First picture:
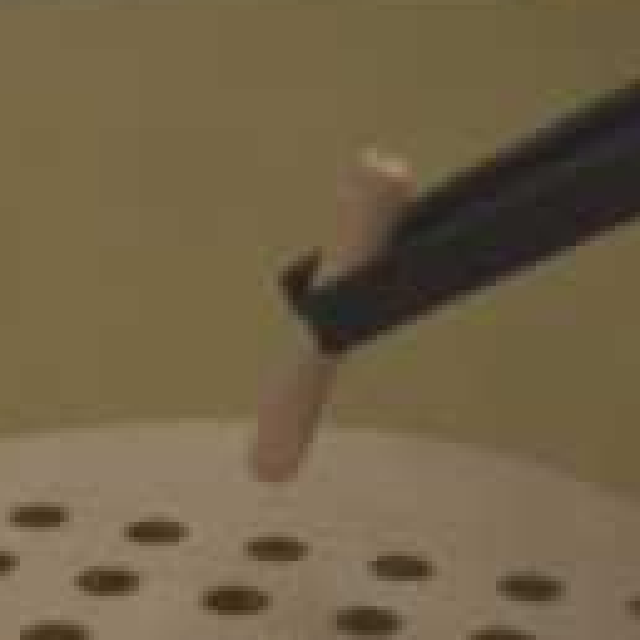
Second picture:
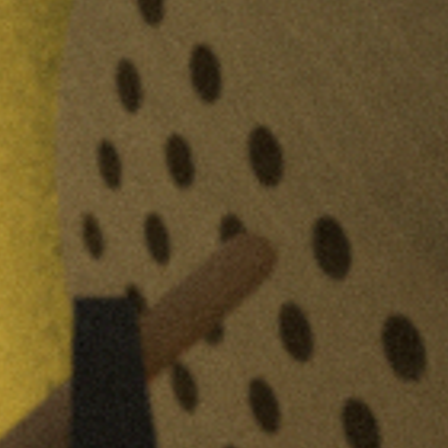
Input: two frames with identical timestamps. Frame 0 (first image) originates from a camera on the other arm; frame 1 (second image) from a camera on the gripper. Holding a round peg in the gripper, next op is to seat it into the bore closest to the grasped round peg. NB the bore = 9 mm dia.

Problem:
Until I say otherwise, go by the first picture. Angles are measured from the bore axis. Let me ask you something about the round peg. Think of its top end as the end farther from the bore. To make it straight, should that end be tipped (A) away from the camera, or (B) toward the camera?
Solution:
A
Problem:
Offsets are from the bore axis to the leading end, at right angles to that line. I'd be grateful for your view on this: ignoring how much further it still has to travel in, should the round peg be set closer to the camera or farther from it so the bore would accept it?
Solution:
closer
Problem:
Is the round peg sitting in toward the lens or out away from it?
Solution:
out
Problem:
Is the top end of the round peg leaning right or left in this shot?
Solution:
Right.
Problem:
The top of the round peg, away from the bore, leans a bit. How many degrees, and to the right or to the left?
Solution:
17° to the right
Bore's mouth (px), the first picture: (276, 549)
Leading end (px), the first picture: (266, 478)
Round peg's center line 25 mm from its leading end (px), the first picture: (323, 334)
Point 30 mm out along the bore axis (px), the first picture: (278, 341)
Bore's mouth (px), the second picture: (331, 248)
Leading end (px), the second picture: (266, 243)
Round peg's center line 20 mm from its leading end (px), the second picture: (162, 335)
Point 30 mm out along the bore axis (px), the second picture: (131, 302)
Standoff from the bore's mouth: 9.4 mm
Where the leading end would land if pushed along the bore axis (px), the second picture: (327, 227)
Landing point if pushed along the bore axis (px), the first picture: (266, 541)
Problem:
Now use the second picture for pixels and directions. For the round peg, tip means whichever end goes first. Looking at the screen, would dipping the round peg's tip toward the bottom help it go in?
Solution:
Yes
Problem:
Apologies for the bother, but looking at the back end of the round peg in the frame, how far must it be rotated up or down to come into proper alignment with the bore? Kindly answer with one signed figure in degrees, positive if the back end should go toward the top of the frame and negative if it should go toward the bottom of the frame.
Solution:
+23°
